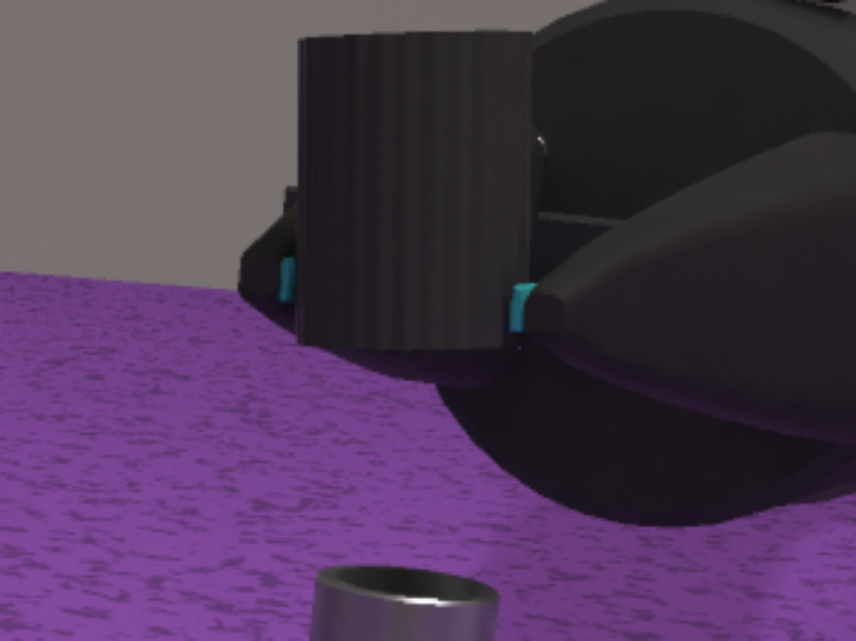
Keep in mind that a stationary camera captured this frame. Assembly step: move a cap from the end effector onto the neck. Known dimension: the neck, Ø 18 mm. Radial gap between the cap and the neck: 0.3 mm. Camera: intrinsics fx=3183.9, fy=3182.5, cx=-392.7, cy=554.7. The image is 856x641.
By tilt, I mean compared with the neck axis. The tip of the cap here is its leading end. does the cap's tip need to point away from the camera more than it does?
yes

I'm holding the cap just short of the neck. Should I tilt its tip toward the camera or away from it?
Away from the camera.

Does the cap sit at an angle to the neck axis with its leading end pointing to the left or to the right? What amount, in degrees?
6° right

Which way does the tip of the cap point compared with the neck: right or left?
Right

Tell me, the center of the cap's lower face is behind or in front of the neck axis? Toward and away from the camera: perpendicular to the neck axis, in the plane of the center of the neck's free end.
Behind

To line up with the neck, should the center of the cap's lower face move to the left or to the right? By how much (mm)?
2.4 mm right

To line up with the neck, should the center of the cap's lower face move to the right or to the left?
Right

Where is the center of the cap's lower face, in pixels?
(411, 343)

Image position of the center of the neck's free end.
(408, 582)

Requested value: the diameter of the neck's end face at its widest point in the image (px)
184

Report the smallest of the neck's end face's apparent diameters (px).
31

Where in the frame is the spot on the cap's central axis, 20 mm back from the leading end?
(413, 142)

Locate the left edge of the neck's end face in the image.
(316, 571)

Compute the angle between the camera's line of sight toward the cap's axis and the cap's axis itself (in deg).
87

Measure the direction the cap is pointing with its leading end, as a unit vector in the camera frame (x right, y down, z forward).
[0.02, 0.99, 0.12]

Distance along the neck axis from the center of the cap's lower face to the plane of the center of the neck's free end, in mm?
23.3 mm

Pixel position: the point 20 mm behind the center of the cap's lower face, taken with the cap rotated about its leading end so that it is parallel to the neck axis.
(435, 143)

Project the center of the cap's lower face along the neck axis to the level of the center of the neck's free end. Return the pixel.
(384, 570)
